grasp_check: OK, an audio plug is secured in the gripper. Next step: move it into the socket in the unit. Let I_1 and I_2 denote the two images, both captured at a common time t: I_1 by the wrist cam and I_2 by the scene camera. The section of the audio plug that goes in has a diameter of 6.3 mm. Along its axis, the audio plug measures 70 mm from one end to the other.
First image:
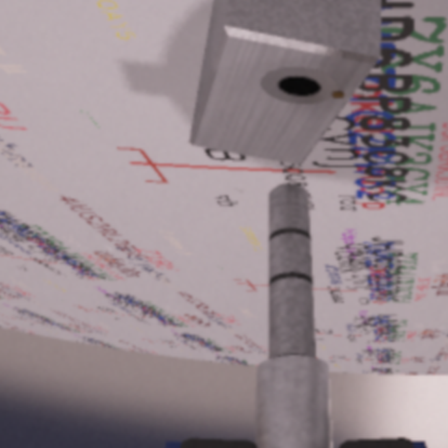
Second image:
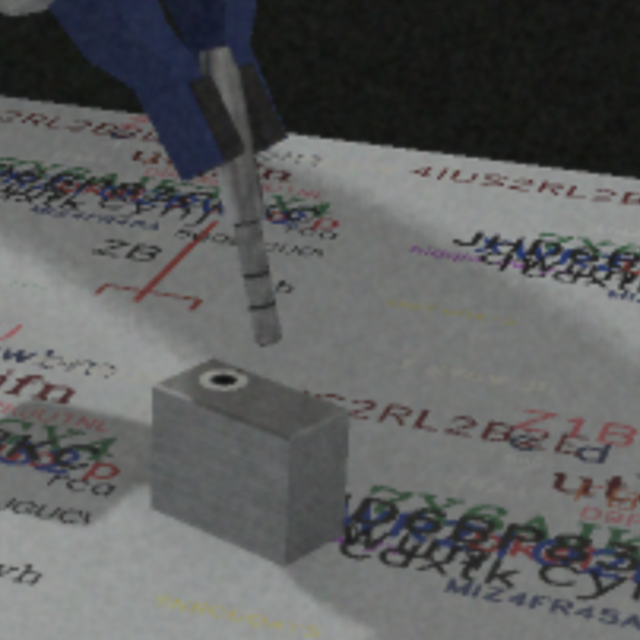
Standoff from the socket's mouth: 12.4 mm
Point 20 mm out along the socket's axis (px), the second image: [225, 303]
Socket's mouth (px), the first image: [299, 86]
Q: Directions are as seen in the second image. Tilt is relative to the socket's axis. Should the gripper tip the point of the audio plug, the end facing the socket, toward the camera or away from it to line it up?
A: Away from it
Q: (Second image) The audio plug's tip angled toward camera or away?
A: toward
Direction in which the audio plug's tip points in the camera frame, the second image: [0.19, 0.96, 0.21]
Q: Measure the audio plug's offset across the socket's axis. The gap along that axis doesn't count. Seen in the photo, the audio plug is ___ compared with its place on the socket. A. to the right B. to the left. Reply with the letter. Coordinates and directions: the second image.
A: A
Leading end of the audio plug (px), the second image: [269, 343]
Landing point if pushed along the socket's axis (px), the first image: [295, 120]
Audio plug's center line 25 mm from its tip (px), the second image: [250, 240]
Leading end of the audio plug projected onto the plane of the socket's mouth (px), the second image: [267, 391]
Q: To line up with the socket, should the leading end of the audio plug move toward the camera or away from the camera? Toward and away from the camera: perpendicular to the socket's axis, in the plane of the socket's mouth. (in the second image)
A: Away
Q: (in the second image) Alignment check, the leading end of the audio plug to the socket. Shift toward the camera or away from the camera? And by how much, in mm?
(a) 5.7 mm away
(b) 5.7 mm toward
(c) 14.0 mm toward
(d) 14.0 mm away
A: a
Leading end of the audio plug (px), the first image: [288, 191]
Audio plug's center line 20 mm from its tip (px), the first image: [291, 304]
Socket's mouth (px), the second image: [223, 380]
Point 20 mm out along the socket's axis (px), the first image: [286, 213]
